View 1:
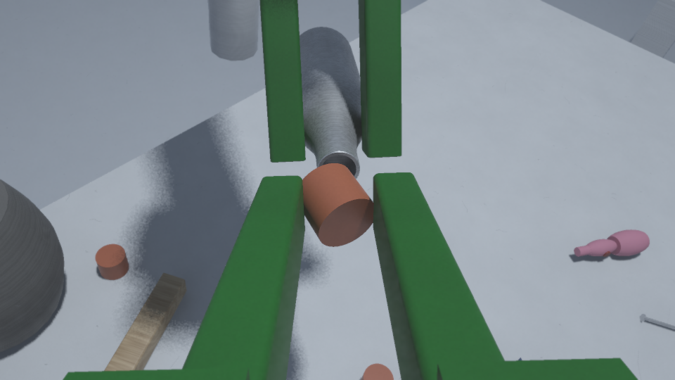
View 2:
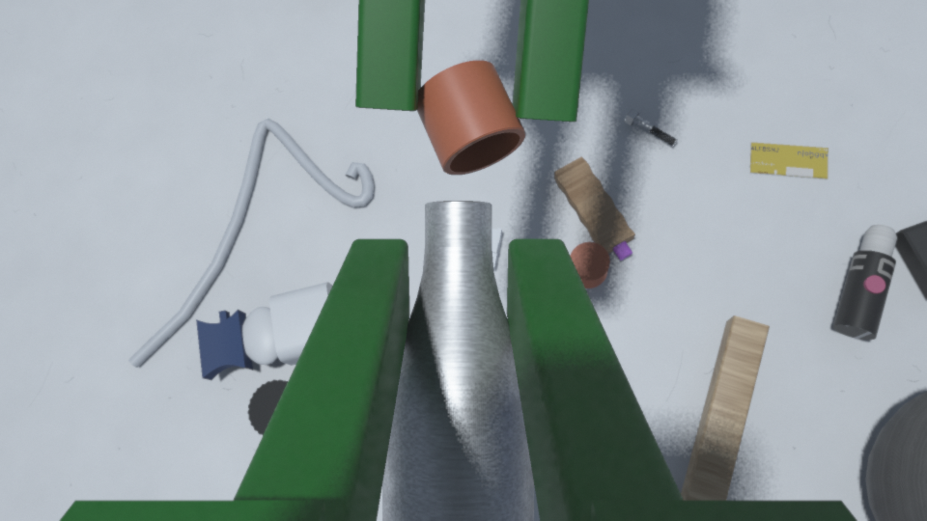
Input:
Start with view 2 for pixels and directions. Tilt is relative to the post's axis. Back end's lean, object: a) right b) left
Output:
b

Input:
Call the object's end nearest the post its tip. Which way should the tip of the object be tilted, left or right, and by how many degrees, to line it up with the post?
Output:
Left, 23 degrees

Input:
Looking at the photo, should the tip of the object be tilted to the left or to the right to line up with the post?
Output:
To the left.

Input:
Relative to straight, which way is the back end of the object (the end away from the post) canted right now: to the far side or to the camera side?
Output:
Far side

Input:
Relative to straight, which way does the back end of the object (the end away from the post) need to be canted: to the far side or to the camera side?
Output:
Camera side

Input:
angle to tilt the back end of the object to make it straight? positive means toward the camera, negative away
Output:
+12°

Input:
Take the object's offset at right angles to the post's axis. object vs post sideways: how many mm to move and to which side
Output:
6.0 mm, left

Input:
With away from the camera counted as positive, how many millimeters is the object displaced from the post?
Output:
-0.7 mm

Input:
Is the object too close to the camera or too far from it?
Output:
Too close
